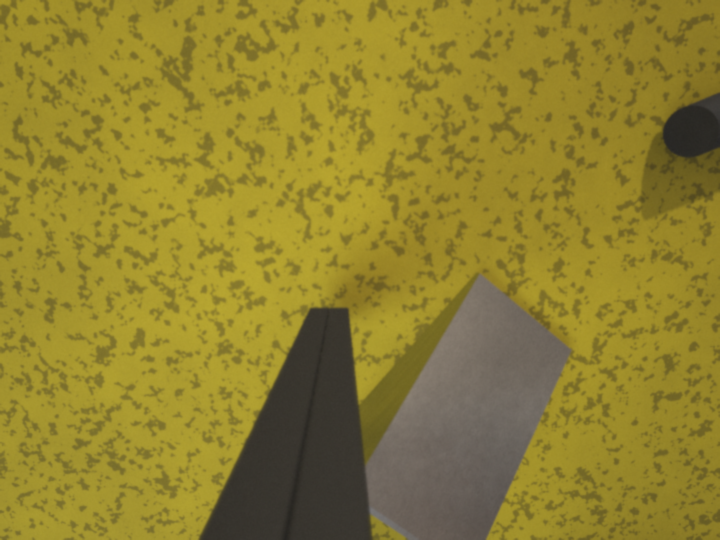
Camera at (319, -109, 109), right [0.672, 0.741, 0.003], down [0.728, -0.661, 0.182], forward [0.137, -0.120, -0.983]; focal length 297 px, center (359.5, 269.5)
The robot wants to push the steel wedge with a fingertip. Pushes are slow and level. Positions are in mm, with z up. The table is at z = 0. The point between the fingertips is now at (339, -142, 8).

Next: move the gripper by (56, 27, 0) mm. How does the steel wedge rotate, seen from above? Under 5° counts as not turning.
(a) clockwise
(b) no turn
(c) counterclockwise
a

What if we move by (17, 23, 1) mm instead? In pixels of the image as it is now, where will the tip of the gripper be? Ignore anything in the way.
(410, 315)

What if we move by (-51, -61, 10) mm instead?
(82, 342)
